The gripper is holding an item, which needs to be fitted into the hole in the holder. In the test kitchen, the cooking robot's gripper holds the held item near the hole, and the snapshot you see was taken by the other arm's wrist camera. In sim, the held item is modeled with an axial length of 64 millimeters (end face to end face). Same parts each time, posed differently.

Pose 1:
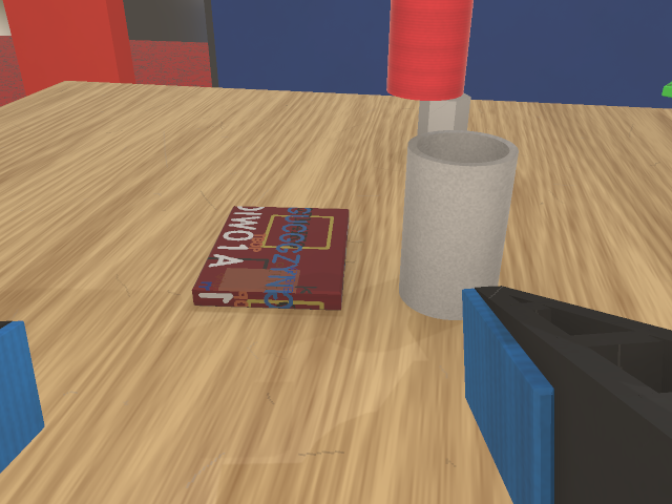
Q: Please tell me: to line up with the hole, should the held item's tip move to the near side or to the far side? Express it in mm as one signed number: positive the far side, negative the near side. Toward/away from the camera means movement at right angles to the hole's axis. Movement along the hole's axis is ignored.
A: -4.2
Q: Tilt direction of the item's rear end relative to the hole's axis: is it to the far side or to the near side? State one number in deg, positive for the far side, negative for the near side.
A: 0
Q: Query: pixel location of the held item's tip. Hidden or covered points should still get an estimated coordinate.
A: (424, 90)
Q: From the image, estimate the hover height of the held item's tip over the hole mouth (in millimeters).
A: 12.0 mm

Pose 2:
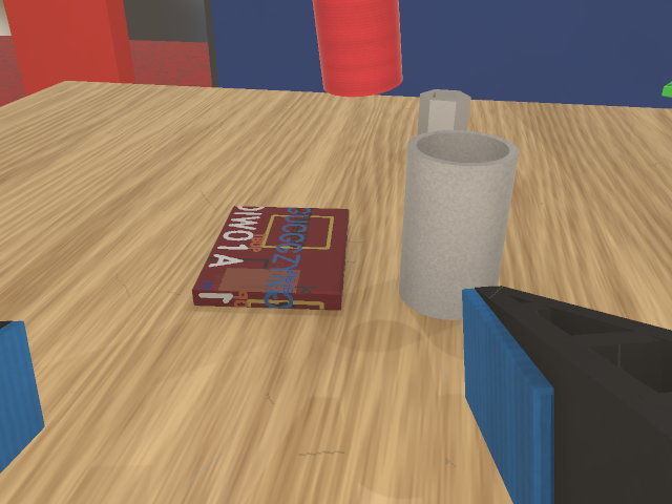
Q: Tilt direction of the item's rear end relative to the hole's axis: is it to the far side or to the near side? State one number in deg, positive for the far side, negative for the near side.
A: -6
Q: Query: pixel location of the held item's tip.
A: (362, 82)
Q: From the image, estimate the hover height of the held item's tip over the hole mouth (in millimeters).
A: 15.1 mm

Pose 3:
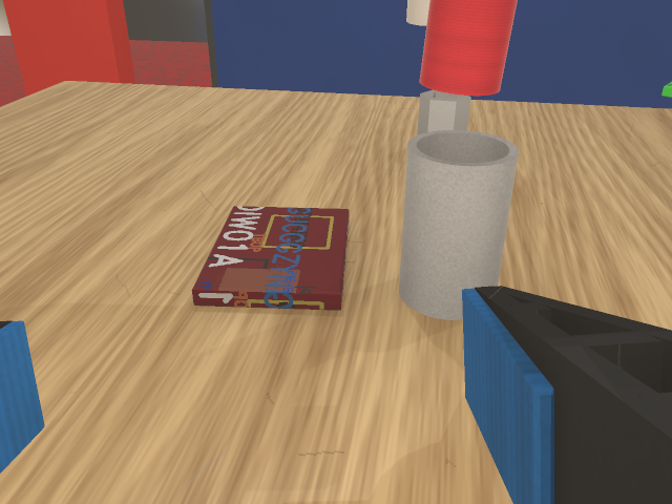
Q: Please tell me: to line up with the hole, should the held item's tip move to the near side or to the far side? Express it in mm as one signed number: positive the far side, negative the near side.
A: +0.6
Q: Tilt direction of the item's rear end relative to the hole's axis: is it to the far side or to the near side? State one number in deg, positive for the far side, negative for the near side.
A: +1
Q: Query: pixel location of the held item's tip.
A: (459, 85)
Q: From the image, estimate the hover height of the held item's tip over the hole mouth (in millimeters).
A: 14.8 mm

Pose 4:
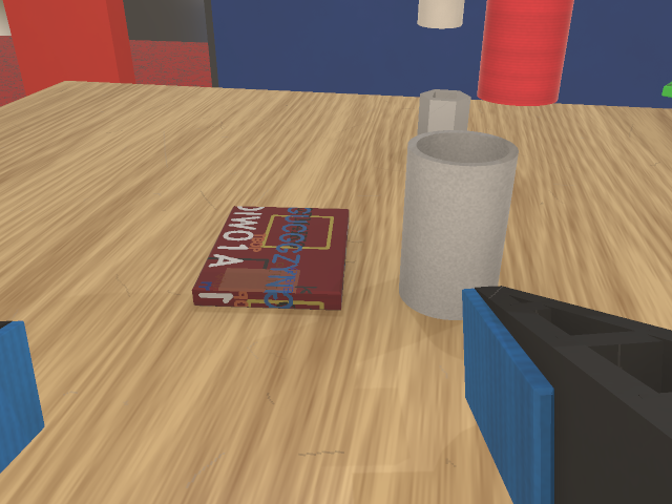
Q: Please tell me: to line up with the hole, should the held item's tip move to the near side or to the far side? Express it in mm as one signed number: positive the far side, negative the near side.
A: -5.4
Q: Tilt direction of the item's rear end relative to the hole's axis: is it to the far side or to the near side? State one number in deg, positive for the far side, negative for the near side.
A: +2
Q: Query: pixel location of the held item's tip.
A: (516, 97)
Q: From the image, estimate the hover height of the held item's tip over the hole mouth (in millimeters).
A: 11.5 mm

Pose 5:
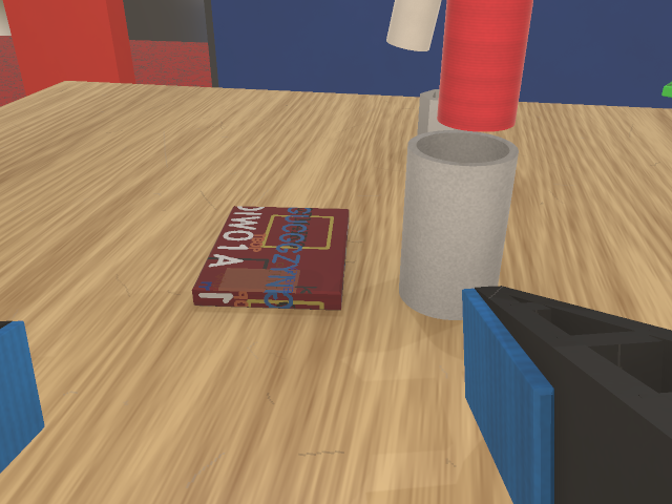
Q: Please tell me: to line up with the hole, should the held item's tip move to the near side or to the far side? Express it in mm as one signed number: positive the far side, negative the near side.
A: -2.1
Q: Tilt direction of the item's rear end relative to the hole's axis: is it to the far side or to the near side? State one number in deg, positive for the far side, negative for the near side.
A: 0
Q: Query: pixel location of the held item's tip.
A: (475, 120)
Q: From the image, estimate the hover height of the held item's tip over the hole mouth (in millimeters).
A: 6.1 mm

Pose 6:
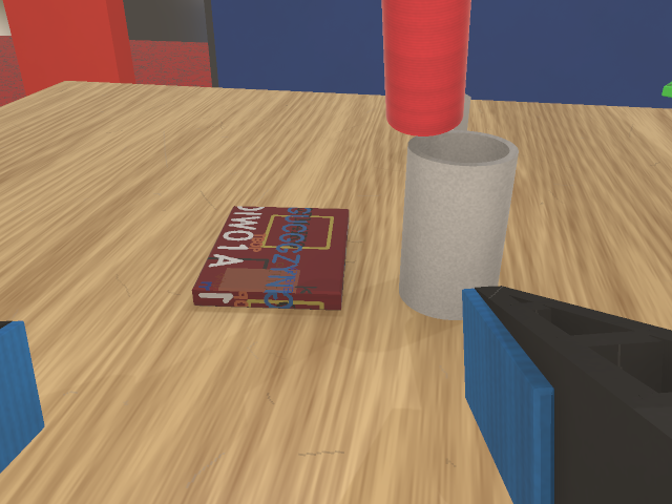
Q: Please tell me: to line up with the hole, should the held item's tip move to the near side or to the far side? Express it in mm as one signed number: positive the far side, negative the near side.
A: -0.8
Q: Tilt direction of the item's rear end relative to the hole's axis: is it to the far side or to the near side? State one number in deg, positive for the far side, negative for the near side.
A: -17
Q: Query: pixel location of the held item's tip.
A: (424, 114)
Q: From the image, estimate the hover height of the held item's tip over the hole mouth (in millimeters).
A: 7.2 mm

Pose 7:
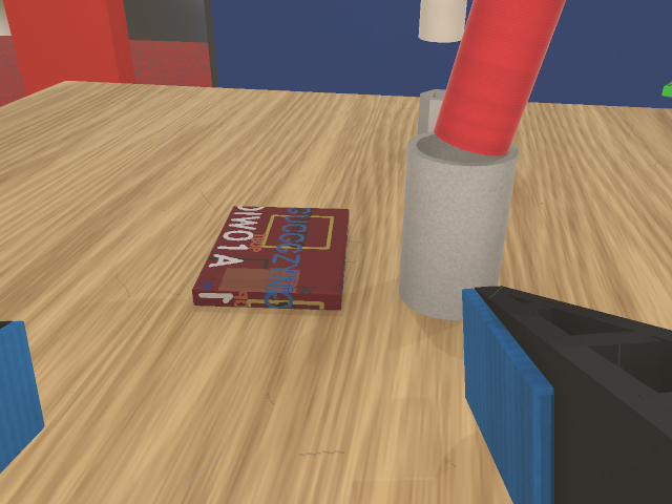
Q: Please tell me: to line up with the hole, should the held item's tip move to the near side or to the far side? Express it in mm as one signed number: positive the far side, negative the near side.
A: +1.0
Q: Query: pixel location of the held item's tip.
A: (471, 140)
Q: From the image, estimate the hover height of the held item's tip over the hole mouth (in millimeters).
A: 2.1 mm

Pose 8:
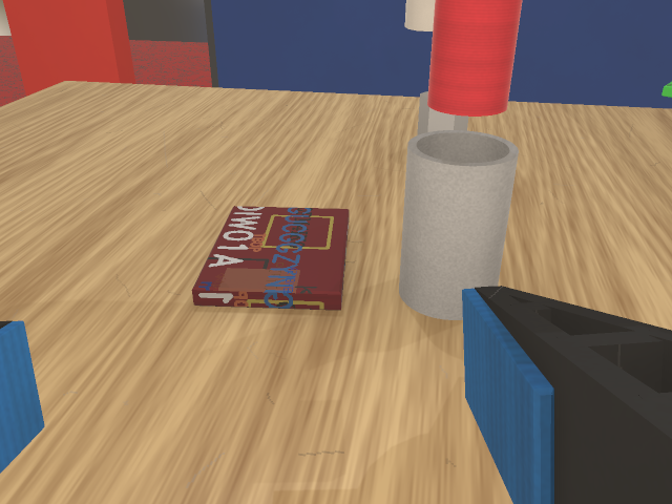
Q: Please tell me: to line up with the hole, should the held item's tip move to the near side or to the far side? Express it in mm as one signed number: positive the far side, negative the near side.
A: 0.0
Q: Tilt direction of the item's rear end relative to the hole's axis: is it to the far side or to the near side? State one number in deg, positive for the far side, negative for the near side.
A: 0
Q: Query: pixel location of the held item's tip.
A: (466, 105)
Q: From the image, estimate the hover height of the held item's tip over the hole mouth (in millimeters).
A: 10.1 mm
